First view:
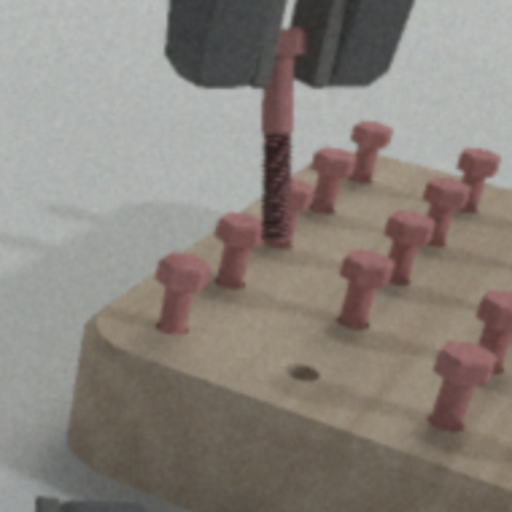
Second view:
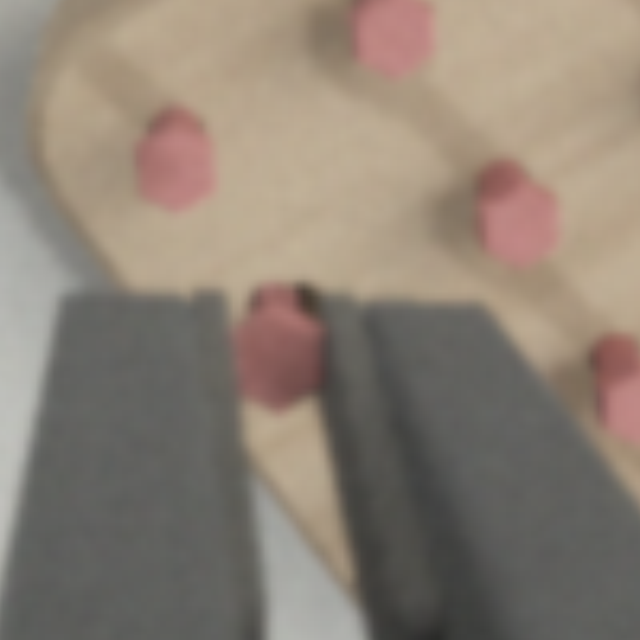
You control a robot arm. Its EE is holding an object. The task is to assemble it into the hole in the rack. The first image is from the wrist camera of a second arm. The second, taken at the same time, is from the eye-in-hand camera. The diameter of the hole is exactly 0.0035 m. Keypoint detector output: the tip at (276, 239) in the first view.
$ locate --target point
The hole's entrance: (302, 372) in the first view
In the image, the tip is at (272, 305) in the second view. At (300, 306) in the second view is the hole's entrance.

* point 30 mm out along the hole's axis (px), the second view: (334, 550)
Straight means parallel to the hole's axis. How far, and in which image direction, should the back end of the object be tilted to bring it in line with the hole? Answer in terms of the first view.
12° to the right
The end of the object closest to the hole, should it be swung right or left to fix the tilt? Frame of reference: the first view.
It should be swung left.
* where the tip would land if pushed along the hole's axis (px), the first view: (250, 349)
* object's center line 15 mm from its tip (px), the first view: (278, 80)
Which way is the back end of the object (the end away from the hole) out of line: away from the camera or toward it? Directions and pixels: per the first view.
Away from the camera
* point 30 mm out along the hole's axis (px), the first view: (378, 74)
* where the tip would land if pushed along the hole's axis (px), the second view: (263, 226)
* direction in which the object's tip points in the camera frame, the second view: [0.03, -0.09, 1.00]
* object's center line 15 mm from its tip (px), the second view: (275, 347)
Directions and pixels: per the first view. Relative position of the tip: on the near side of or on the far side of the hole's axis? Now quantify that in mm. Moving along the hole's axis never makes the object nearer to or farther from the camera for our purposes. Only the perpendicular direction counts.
far side, 3 mm
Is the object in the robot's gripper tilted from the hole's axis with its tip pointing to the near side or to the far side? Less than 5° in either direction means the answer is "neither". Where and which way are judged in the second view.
far side
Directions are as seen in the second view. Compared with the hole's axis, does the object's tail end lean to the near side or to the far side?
near side
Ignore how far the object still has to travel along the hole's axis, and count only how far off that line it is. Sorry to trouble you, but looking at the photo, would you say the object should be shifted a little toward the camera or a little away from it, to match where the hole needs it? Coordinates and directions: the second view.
away
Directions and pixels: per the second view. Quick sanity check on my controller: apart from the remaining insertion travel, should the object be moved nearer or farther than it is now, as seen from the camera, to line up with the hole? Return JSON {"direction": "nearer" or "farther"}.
{"direction": "farther"}
